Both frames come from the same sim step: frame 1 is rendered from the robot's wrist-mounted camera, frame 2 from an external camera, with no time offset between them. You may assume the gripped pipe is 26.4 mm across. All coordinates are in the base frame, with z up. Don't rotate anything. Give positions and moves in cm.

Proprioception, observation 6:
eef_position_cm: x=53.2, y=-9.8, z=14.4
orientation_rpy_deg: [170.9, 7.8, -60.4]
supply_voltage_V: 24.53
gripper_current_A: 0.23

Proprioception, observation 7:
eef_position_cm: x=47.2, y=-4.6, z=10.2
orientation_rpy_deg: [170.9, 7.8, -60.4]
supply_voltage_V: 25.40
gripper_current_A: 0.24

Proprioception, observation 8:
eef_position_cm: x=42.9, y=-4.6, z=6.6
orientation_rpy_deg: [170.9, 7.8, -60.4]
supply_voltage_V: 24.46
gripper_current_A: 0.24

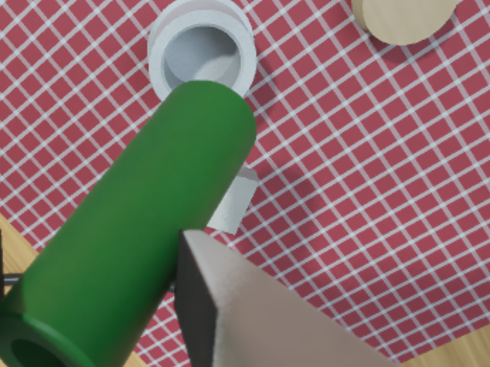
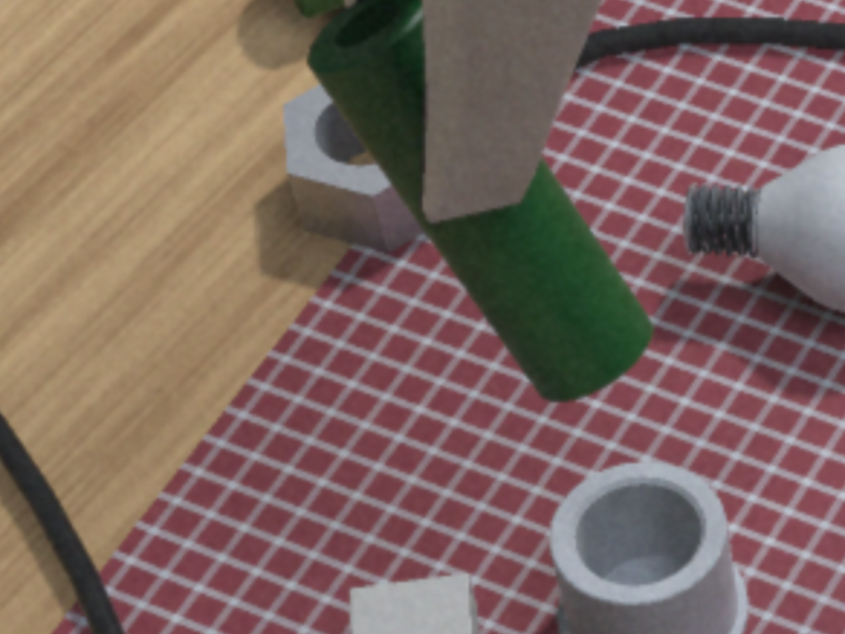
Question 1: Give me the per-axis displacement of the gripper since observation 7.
x=-4.3, y=0.0, z=-3.6

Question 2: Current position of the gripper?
x=42.9, y=-4.6, z=6.6

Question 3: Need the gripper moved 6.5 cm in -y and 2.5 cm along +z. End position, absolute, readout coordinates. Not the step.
x=42.9, y=-11.1, z=9.1
